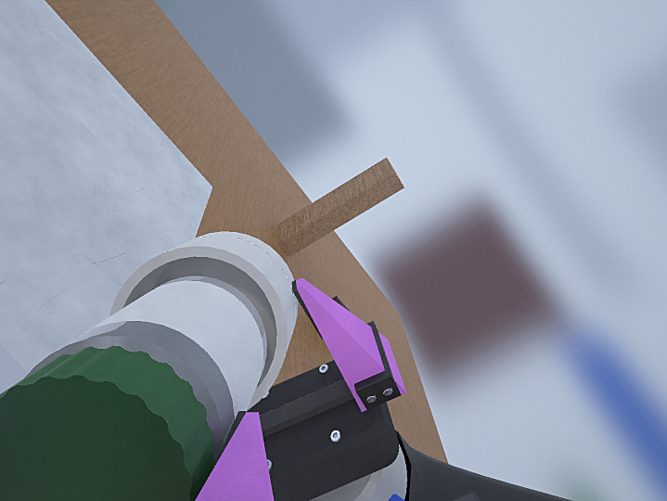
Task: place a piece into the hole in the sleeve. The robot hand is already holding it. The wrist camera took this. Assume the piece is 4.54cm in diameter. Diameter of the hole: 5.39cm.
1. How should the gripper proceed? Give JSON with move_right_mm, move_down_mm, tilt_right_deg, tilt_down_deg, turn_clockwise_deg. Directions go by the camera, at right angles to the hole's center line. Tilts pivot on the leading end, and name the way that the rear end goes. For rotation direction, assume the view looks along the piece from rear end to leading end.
{"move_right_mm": -2.6, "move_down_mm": 0.0, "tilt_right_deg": 0, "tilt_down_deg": 0, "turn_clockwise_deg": 0}

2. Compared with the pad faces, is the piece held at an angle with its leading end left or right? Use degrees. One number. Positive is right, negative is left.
0

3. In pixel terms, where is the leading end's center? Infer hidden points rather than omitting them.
[197, 344]

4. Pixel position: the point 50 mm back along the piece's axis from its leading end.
[112, 446]

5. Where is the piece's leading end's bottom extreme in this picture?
[197, 409]

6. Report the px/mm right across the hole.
3.0

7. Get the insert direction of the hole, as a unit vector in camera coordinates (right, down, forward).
[-0.01, 0.01, 1.00]

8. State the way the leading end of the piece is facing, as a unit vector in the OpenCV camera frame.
[-0.01, 0.01, 1.00]

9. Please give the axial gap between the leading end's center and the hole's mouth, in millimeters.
7.3 mm

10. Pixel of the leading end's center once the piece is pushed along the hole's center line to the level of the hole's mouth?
[205, 335]
